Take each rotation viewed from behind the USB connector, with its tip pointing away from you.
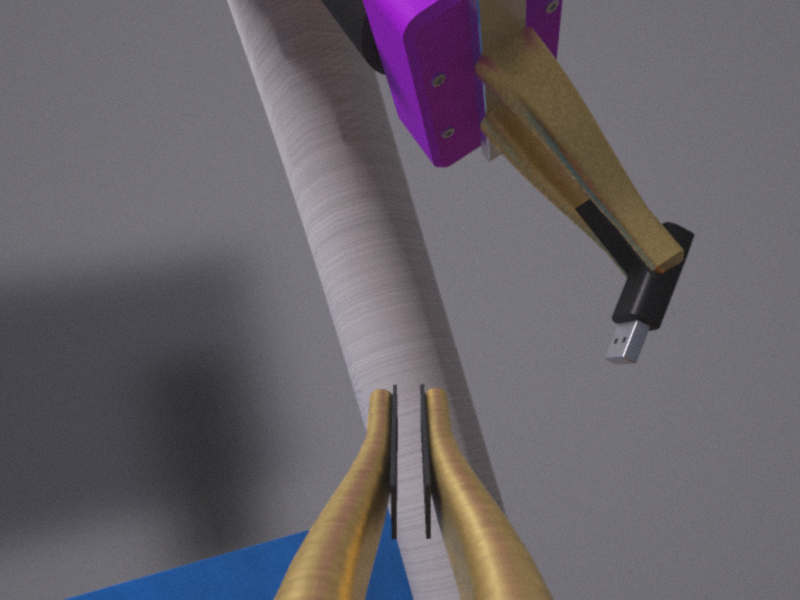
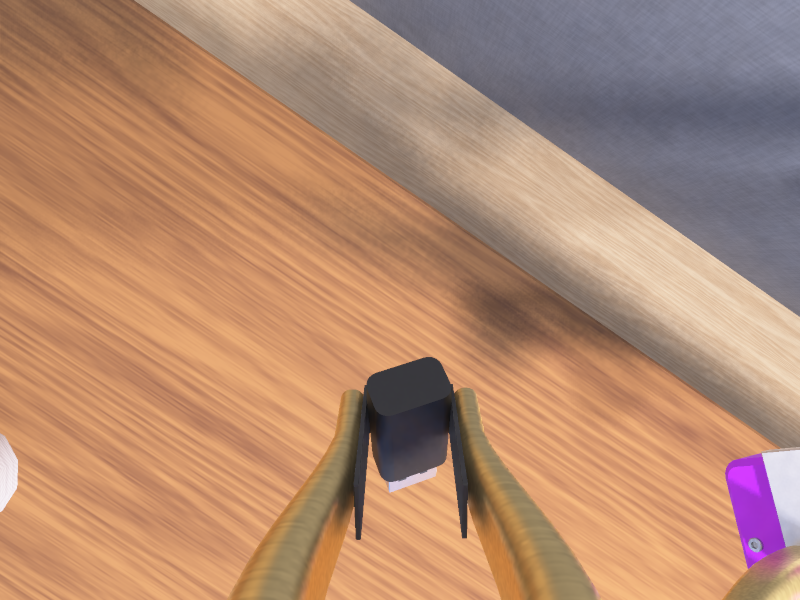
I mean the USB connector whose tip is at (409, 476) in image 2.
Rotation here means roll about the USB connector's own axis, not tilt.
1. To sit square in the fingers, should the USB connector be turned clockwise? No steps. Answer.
Yes
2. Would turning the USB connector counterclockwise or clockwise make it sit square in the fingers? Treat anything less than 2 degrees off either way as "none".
Clockwise
